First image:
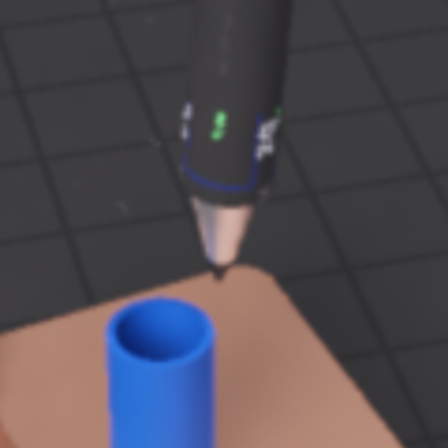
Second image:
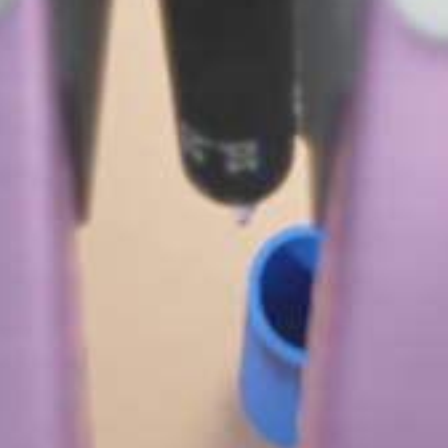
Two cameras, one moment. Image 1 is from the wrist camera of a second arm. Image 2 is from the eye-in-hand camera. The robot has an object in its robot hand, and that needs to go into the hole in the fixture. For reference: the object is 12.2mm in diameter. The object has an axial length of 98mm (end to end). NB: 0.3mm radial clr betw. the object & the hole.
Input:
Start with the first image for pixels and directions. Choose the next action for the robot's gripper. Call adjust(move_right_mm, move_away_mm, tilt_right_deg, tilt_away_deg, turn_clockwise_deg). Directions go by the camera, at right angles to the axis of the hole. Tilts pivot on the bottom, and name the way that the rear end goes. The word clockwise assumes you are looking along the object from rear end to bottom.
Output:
adjust(-8.3, 3.0, -4, 0, 0)
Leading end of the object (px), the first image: x=218, y=279
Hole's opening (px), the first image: x=159, y=332
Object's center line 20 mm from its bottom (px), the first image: x=229, y=158
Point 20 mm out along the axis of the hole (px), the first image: x=156, y=217
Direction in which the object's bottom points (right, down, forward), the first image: [-0.07, 0.69, 0.72]
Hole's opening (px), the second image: x=311, y=291
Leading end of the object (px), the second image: x=242, y=221
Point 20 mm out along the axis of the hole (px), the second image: x=325, y=211
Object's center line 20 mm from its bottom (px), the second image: x=236, y=129
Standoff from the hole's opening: 11.7 mm
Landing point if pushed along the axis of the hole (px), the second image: x=239, y=267
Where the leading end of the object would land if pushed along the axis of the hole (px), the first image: x=218, y=345
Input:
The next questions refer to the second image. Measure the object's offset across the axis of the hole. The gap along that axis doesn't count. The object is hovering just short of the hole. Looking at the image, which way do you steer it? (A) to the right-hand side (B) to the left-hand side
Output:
A
